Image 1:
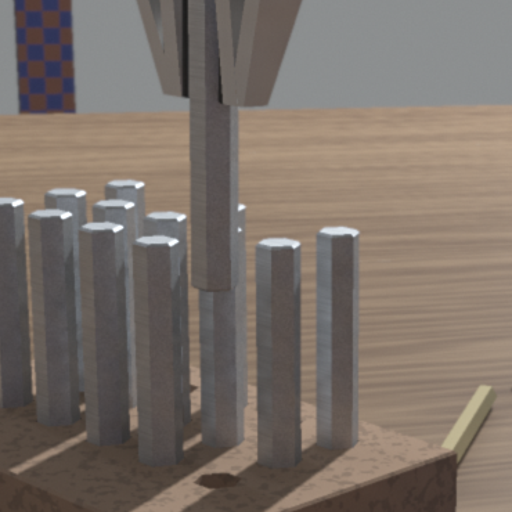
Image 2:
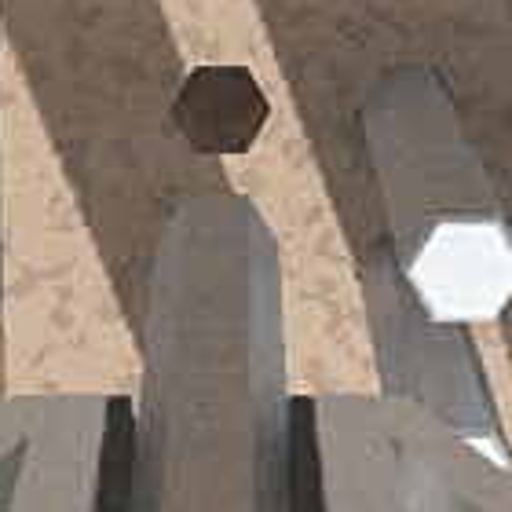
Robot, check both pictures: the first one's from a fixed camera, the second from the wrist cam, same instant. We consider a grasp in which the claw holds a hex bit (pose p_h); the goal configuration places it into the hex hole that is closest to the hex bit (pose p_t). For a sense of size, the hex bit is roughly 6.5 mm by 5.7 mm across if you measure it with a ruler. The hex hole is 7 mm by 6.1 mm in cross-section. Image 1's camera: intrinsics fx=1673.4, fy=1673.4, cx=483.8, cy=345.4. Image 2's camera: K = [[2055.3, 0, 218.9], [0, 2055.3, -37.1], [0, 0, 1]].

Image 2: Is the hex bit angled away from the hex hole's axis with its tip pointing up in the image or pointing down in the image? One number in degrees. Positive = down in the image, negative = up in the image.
0

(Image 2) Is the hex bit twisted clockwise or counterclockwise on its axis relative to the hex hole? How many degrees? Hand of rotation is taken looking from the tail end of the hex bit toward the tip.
0°

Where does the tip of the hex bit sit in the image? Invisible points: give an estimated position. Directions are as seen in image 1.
(215, 287)

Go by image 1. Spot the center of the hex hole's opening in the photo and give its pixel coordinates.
(217, 480)

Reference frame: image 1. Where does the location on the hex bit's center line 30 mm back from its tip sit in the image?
(213, 66)

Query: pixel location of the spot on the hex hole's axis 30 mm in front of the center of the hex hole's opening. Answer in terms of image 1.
(214, 274)

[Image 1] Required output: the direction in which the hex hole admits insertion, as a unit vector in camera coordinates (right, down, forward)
[-0.03, 0.96, 0.27]

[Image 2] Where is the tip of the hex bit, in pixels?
(218, 242)

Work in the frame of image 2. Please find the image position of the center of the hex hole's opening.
(220, 109)

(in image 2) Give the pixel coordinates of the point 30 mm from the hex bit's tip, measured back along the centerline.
(210, 485)

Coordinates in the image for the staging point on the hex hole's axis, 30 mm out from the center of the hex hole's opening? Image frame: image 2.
(221, 252)

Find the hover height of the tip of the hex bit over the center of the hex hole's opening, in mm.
28.2 mm

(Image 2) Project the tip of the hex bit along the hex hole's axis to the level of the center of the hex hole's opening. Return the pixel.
(218, 109)

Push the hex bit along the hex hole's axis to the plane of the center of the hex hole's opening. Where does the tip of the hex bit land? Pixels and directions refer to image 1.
(218, 480)
